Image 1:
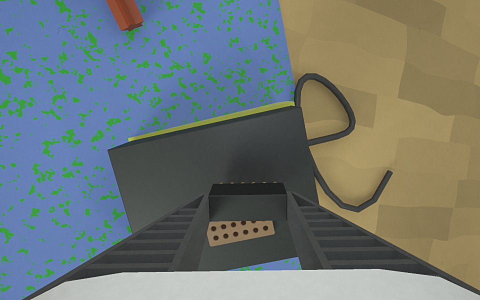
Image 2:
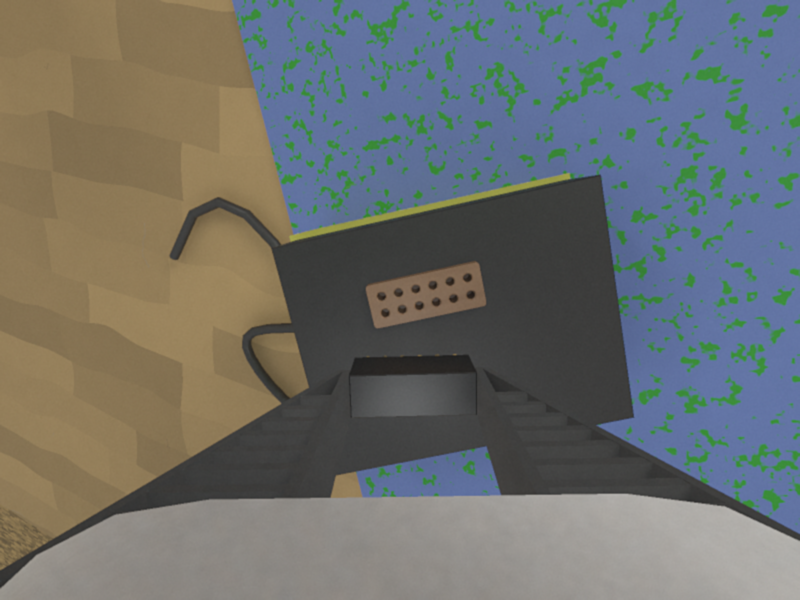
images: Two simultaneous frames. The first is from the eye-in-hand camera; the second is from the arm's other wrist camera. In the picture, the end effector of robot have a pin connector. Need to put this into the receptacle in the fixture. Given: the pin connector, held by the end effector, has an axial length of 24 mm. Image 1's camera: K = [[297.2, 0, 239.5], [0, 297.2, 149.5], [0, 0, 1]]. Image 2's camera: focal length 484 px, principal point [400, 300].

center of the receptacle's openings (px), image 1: [239, 228]
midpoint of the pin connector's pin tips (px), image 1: [248, 189]
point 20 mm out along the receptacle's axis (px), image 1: [238, 248]
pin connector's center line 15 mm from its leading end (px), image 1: [248, 200]
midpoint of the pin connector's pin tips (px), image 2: [411, 366]
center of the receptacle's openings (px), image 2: [426, 295]
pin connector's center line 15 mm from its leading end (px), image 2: [412, 383]
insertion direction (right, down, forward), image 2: [0.02, -0.20, 0.98]
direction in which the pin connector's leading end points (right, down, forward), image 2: [0.00, -0.17, 0.99]
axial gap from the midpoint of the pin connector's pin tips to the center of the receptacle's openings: 1.6 mm
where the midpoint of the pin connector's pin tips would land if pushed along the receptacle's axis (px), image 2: [411, 364]
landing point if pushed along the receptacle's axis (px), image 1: [248, 188]

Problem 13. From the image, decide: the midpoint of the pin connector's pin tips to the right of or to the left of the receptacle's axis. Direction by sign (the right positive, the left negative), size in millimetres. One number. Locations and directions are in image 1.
3.8

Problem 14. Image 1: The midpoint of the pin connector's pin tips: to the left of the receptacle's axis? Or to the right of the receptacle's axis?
right

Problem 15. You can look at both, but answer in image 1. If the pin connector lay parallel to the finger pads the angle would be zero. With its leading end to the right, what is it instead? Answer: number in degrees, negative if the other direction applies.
1

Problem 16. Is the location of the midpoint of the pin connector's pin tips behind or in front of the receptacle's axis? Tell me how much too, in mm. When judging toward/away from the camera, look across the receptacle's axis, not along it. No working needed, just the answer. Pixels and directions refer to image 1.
21.0 mm in front

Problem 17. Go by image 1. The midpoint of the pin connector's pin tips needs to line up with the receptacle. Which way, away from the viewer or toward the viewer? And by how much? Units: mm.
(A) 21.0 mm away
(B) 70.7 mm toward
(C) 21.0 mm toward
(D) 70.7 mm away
A

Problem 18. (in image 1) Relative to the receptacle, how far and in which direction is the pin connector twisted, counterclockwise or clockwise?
It's twisted 11° clockwise.

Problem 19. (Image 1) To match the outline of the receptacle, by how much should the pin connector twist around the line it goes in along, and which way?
Anticlockwise, 11°.

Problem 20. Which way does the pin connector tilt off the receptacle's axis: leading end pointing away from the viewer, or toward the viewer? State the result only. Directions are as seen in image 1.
toward

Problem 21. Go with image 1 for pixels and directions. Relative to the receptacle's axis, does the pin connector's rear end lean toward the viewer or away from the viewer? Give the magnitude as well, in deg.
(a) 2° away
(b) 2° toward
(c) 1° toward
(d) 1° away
a

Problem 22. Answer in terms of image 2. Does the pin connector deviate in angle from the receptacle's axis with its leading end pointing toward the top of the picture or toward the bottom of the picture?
down

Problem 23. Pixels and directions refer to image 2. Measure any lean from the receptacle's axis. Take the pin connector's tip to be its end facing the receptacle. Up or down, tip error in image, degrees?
Down 2°

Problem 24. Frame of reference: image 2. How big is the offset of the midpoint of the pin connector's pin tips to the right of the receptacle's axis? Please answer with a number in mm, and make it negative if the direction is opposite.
-4.2

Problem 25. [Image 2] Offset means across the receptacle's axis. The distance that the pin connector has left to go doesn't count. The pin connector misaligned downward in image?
Yes
